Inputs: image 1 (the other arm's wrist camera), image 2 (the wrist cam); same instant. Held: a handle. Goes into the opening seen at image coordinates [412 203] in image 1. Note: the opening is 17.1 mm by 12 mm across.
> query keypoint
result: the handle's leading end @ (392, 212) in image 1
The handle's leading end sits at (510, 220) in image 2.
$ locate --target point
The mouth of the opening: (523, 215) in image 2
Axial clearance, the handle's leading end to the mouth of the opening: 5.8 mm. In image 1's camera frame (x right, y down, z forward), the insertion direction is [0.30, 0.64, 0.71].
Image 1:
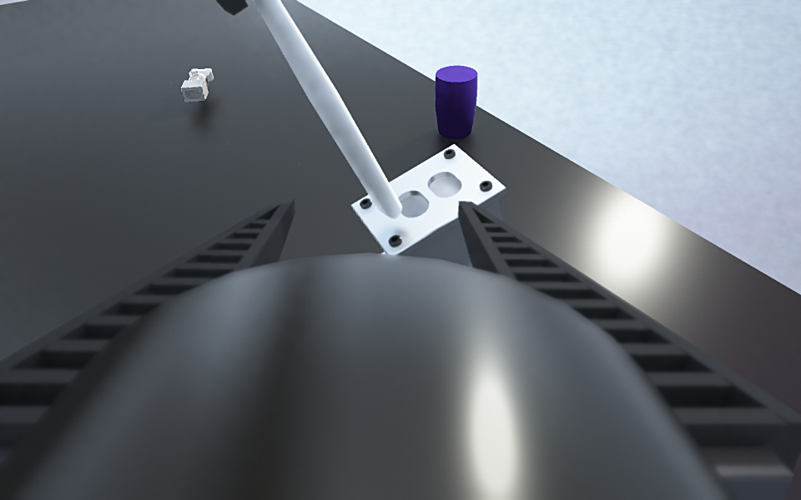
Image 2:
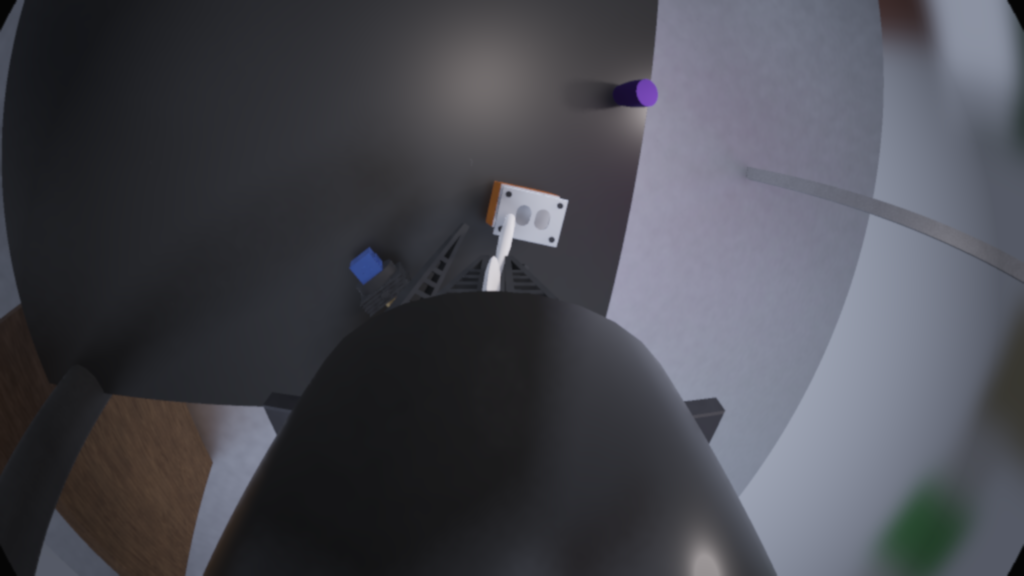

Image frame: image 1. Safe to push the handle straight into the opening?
No. Swing the handle's rear end 5° right and 6° away from the camera, pivoting on its leading end. Turn it 11° clockwise, as seen from its rear end. Shift the handle 8.5 mm right and 7.2 mm away from the camera. Then guide it straight in.
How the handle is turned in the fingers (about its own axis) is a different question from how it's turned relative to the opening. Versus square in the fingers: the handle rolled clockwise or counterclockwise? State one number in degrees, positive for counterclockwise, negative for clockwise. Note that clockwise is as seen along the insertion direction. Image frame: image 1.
0
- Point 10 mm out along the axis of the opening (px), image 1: (405, 186)
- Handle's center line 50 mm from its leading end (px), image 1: (337, 120)
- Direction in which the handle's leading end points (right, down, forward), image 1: [0.34, 0.54, 0.77]
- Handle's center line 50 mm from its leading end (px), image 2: (506, 236)
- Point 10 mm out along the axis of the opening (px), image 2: (524, 217)
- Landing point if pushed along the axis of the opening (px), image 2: (509, 219)
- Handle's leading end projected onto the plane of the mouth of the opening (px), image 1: (397, 223)
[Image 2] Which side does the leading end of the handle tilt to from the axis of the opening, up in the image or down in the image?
Up
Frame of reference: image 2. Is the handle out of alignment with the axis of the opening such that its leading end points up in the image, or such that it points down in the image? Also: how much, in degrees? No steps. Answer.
Up, 3°
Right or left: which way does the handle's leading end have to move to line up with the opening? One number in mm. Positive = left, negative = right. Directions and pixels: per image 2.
-10.7
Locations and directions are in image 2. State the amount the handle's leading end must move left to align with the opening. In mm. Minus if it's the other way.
-10.7
